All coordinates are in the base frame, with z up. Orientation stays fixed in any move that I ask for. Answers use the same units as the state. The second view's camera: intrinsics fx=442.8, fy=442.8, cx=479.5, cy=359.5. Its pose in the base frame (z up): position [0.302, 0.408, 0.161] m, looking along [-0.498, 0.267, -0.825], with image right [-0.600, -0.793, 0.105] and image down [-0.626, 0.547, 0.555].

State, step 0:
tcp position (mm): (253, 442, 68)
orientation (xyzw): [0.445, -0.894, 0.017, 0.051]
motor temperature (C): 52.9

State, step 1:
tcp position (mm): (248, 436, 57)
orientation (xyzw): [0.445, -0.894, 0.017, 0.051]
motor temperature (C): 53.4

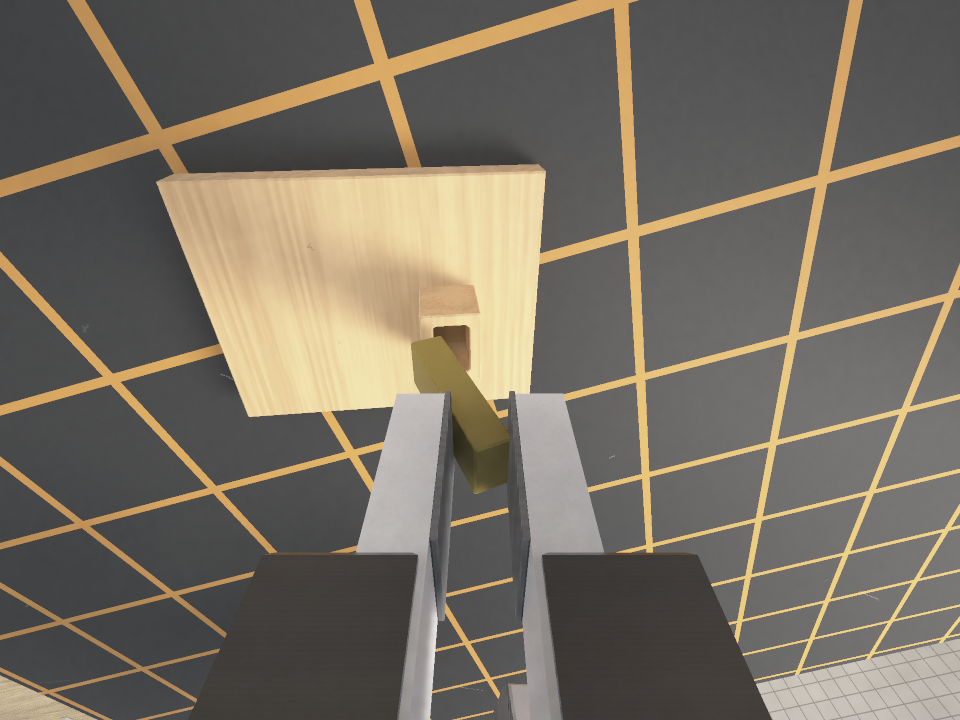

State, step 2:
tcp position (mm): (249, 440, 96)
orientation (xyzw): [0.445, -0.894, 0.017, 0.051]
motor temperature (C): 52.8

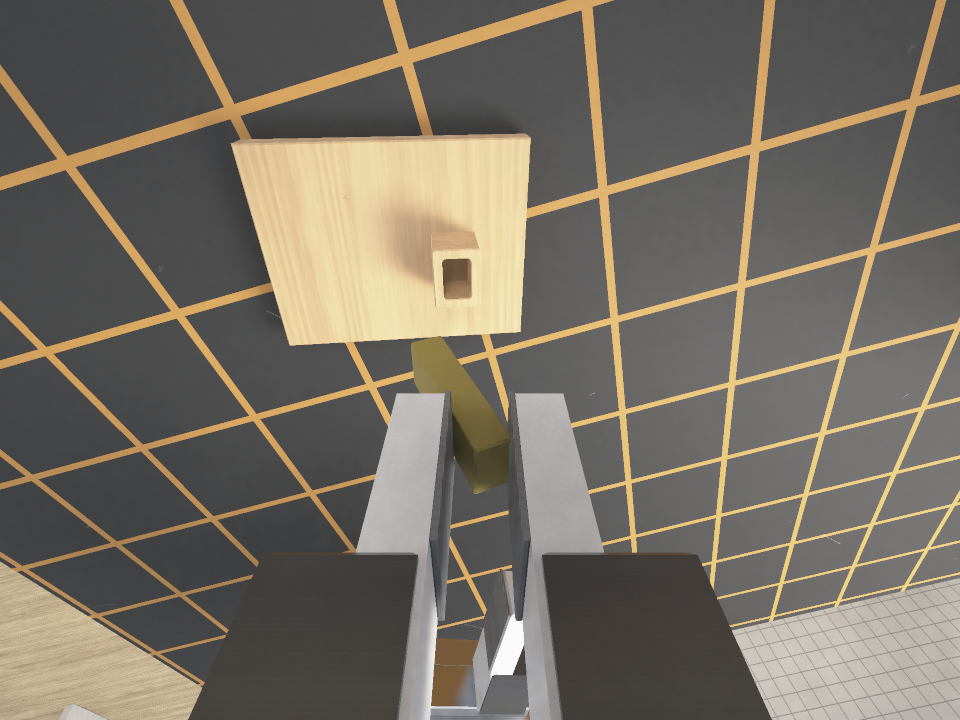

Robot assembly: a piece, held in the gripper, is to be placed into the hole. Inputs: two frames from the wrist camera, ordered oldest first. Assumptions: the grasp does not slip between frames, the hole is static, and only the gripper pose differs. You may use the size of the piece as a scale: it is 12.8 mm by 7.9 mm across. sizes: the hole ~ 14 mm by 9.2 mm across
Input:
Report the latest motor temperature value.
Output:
52.8 C

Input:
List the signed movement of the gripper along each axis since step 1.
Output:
(1, 4, 39)
